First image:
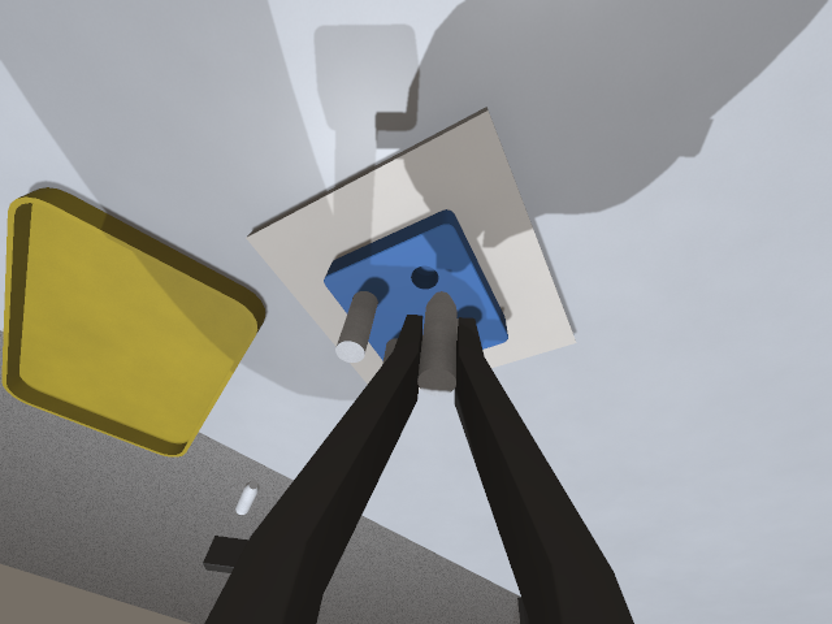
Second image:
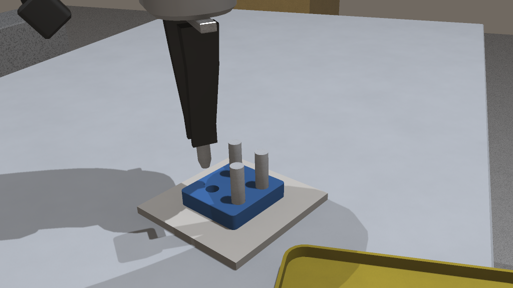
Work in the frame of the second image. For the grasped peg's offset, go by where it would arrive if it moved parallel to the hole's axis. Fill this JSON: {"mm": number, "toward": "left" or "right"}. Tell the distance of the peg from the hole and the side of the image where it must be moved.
{"mm": 4.2, "toward": "right"}
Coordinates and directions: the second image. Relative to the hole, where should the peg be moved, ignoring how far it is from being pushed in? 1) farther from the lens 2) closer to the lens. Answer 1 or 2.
2
